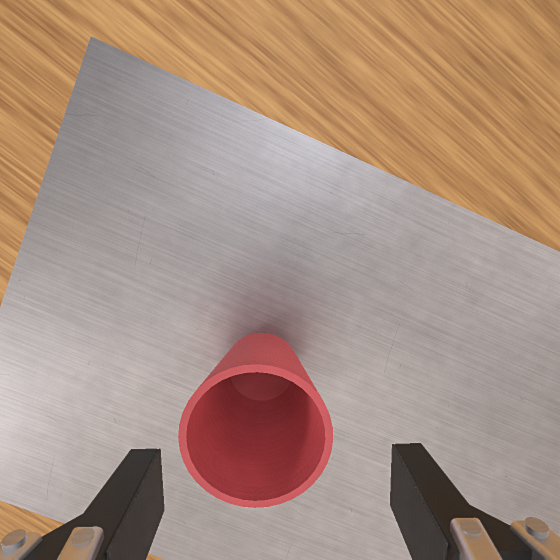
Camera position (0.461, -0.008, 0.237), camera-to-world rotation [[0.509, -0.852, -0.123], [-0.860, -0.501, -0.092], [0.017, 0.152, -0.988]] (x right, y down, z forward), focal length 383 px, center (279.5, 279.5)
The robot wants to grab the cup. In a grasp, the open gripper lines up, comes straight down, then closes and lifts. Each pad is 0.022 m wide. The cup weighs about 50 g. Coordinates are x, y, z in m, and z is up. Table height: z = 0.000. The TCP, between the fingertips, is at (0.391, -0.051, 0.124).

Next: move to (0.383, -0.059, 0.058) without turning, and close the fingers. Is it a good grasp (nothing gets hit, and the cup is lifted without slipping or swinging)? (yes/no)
no
